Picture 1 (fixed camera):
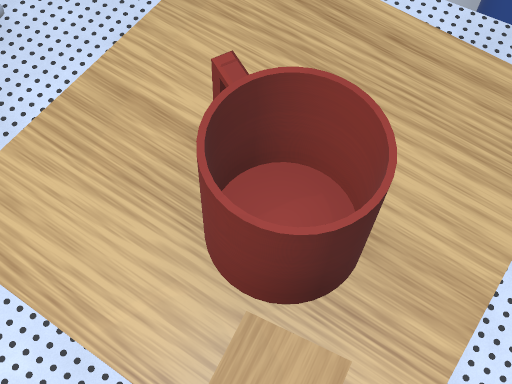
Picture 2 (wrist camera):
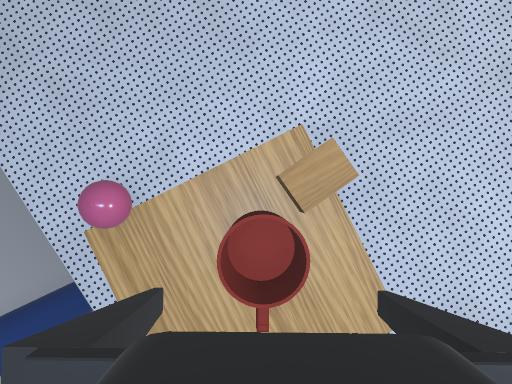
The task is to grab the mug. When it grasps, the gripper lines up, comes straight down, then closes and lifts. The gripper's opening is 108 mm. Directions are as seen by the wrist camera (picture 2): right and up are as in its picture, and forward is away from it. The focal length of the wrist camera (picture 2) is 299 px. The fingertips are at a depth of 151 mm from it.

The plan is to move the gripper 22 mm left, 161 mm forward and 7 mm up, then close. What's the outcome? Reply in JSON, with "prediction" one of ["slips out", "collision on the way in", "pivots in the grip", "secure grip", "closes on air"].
{"prediction": "collision on the way in"}

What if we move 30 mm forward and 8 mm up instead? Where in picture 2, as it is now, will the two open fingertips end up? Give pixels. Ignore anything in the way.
(178, 267) and (357, 270)

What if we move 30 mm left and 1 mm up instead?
(103, 298) and (317, 300)

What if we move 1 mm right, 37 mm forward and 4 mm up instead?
(182, 271) and (354, 273)

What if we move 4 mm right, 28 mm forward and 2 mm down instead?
(185, 286) and (366, 288)

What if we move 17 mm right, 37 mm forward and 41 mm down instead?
(208, 344) and (380, 346)

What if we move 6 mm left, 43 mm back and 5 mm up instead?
(107, 328) and (408, 332)

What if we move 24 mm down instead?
(163, 347) and (377, 349)
